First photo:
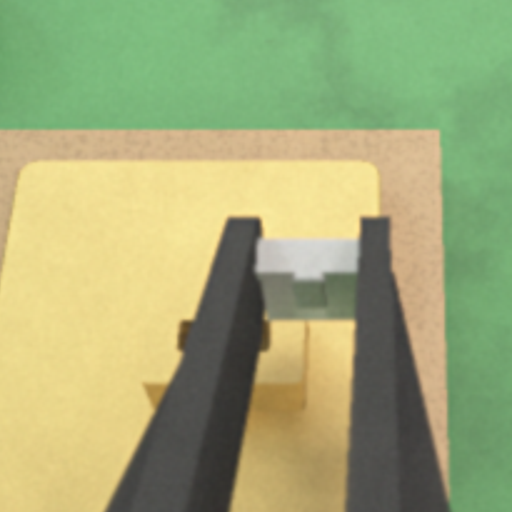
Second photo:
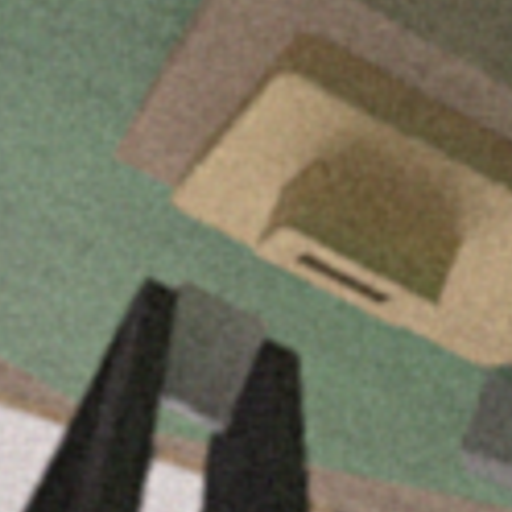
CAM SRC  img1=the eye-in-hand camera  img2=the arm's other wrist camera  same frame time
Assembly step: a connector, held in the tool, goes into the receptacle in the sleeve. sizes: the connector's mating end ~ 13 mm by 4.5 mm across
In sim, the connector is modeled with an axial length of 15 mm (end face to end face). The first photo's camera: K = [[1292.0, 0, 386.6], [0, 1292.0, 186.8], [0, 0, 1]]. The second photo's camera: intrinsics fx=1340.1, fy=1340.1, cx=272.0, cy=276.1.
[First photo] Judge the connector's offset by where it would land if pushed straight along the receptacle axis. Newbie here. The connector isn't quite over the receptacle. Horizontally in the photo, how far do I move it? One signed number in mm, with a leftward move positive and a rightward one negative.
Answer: +13 mm
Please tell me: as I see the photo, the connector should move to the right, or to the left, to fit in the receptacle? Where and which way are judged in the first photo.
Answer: To the left
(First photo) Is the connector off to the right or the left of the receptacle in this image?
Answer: The right
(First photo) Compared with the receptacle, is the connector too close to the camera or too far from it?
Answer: Too close
